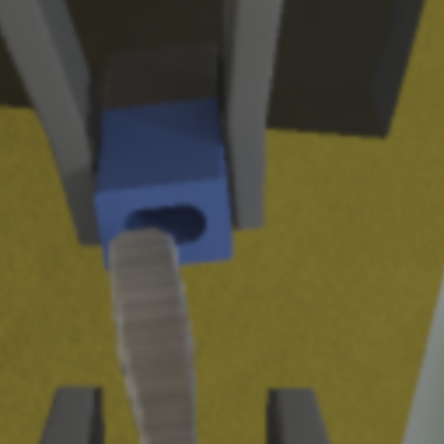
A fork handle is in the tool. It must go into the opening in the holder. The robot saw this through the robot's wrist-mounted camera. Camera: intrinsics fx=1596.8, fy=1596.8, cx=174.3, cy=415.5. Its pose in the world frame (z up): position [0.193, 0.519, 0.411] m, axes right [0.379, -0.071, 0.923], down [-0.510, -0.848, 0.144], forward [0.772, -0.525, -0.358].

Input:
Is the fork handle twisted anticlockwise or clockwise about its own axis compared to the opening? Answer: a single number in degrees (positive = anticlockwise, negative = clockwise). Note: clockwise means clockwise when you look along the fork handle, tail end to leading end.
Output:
-2
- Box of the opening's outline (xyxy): [122, 204, 206, 247]
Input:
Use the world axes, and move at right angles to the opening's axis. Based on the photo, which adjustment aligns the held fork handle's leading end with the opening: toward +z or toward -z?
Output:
+z
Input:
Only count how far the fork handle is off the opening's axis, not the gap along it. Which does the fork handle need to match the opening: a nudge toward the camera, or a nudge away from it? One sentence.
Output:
It needs a nudge away from the camera.
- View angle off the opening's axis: 25°
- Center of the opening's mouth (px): [164, 226]
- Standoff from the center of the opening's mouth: 11 mm
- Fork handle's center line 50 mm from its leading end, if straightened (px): [132, 403]
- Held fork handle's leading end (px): [139, 235]
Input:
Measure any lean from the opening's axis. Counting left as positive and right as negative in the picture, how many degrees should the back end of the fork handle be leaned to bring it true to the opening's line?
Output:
4°
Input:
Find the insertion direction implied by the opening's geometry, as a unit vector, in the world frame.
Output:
[0.92, 0.00, -0.38]
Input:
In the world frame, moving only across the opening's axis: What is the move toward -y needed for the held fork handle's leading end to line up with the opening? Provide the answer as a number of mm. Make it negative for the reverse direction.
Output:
+4
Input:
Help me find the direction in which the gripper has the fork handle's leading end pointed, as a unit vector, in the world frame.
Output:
[0.89, -0.01, -0.45]
